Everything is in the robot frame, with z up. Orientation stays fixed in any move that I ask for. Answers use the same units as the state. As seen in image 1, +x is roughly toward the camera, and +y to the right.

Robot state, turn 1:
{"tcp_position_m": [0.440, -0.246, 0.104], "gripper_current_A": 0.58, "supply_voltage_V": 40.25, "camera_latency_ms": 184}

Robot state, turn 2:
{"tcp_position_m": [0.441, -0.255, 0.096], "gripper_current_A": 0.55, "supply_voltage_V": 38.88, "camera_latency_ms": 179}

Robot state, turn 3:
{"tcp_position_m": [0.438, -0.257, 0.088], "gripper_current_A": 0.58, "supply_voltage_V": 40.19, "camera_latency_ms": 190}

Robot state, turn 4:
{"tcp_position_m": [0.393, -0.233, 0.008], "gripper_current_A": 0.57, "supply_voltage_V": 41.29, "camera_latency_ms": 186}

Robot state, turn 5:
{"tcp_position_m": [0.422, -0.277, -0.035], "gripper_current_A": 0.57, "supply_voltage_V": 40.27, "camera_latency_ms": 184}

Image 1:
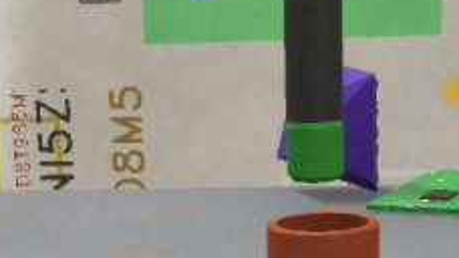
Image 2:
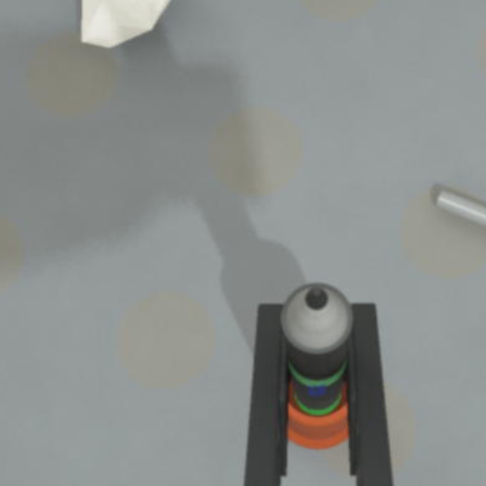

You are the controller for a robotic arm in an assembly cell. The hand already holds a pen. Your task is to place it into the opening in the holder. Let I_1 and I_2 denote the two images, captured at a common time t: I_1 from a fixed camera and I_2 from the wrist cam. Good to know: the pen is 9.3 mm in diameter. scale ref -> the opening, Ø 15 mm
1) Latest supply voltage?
40.27 V

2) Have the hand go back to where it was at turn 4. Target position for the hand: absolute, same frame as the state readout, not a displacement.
[0.393, -0.233, 0.008]
